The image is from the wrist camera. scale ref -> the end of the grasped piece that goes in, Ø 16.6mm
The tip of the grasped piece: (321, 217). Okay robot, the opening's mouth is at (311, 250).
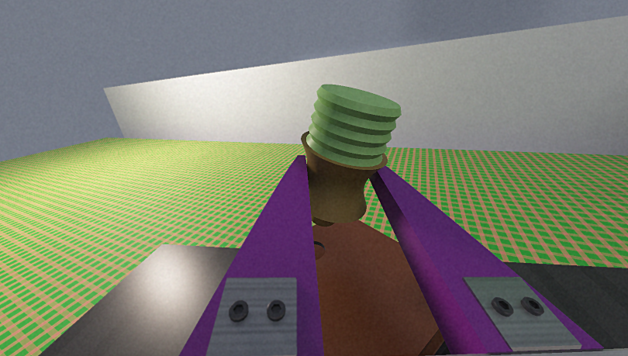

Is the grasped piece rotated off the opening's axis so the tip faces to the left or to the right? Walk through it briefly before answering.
Tip at (321, 217)
50 mm back along its center line: (346, 139)
If it were straight, that would be at (314, 134)
The difference has a component of 29.9 px to the right
At about 2.02 px/mm, that's 29.9 / 2.02 = 14.8 mm
Its top leans asin(14.8 / 50) = 17° that way, so its tip points to the left
Answer: Left

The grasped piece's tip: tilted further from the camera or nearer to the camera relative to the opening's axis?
Further

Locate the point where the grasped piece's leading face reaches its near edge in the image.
(322, 226)

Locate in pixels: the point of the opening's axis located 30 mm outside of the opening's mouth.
(306, 210)

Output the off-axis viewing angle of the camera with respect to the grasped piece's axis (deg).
51

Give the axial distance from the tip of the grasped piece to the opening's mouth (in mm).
25.0

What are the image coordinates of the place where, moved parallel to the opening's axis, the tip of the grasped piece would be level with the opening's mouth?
(324, 250)
